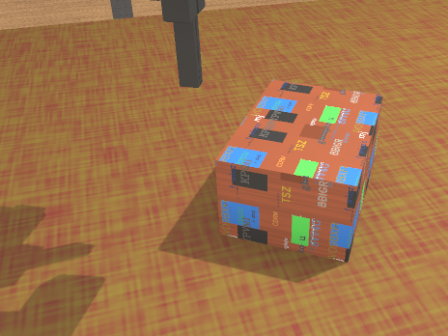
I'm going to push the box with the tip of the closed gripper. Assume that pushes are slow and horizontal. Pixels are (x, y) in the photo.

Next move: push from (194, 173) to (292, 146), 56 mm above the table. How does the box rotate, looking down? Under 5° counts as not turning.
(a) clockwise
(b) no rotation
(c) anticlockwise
c
